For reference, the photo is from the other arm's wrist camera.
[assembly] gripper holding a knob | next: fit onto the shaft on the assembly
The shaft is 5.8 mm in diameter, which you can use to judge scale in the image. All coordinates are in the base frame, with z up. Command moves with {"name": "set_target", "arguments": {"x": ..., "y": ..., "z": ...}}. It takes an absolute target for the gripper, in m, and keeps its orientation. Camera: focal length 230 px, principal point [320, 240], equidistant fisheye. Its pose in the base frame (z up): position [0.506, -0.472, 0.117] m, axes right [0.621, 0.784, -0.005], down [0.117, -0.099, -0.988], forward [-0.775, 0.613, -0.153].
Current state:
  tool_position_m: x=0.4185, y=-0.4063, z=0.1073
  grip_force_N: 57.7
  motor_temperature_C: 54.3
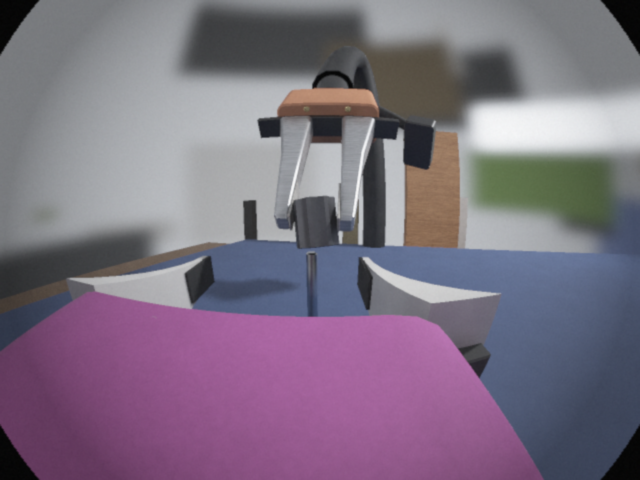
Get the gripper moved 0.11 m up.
{"name": "set_target", "arguments": {"x": 0.4185, "y": -0.4063, "z": 0.2173}}
